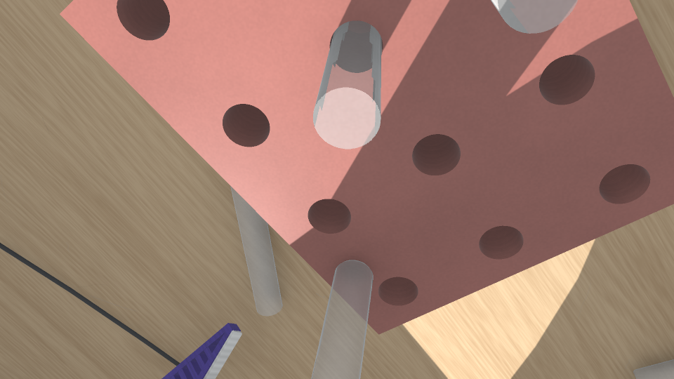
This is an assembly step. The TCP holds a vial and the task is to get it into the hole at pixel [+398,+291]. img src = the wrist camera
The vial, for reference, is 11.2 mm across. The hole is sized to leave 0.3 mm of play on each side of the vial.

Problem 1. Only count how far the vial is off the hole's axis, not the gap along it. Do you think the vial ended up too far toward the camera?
Yes
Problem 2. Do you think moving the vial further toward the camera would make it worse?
Yes
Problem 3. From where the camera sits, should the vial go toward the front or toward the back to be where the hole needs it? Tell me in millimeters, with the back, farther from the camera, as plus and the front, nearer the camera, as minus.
+8 mm
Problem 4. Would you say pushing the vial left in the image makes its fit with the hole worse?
Yes
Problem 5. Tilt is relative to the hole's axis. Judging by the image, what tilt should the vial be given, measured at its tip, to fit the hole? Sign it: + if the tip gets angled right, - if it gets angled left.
-4°
